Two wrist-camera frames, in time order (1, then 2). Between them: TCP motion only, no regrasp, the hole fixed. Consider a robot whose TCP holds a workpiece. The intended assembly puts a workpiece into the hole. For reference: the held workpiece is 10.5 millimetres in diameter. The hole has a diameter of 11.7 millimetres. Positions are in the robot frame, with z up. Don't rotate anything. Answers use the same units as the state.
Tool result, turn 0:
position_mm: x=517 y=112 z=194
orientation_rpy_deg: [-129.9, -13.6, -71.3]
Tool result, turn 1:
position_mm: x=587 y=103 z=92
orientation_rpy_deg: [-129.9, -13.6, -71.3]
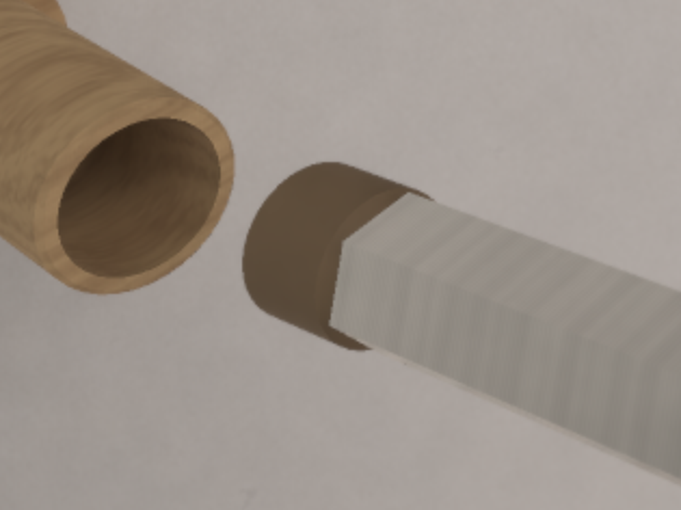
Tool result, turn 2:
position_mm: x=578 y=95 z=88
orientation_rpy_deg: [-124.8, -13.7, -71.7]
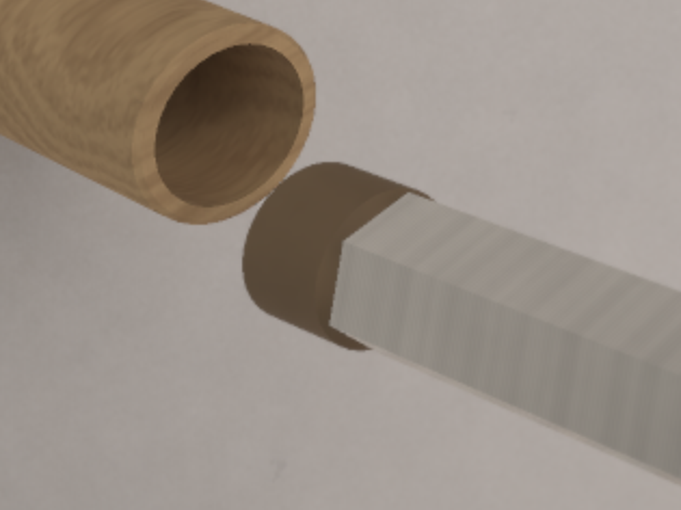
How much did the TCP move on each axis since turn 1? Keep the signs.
x=-9 y=-8 z=-4
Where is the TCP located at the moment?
x=578 y=95 z=88
